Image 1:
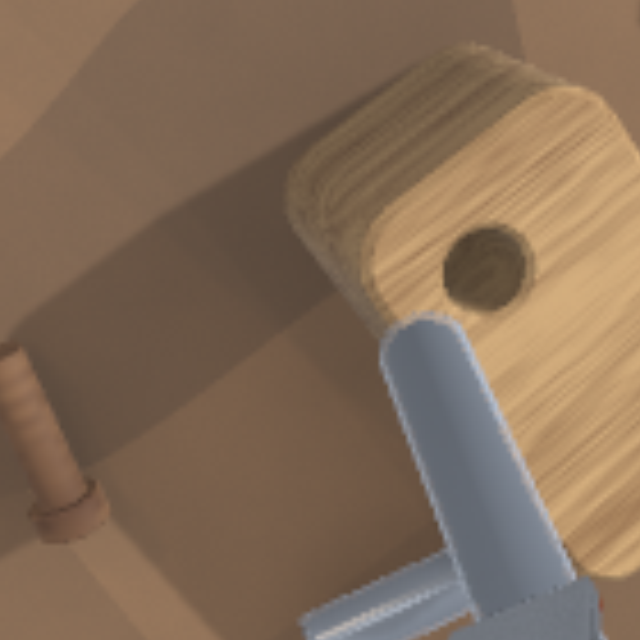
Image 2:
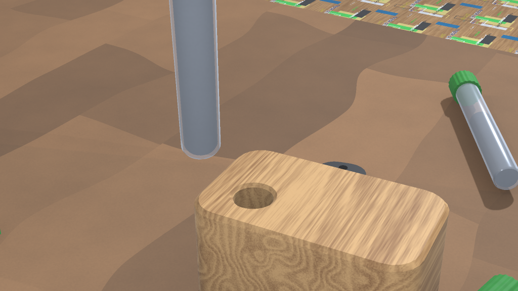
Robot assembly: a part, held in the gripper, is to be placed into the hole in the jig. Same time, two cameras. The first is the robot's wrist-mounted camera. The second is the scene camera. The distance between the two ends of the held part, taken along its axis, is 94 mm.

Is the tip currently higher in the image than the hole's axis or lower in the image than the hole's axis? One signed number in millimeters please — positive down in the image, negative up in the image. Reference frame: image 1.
1.2
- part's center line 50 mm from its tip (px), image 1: (521, 588)
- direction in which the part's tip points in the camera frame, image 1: [-0.30, -0.47, 0.83]
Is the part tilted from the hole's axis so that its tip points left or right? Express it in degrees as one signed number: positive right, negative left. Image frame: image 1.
6
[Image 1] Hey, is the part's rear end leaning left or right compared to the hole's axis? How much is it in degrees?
left, 6°
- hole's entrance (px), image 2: (253, 195)
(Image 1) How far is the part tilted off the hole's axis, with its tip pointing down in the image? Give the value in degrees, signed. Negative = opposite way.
-13
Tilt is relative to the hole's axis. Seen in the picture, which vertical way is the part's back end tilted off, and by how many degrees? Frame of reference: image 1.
Down, 13°
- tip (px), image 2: (201, 146)
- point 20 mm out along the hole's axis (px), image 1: (539, 311)
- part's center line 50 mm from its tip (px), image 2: (192, 2)
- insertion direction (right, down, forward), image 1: [-0.42, -0.25, 0.87]
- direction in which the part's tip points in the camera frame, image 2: [-0.01, 0.72, 0.70]
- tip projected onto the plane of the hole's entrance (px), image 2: (204, 213)
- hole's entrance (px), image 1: (487, 273)
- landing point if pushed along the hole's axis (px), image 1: (367, 296)
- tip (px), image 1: (421, 346)
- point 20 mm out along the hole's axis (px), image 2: (252, 140)
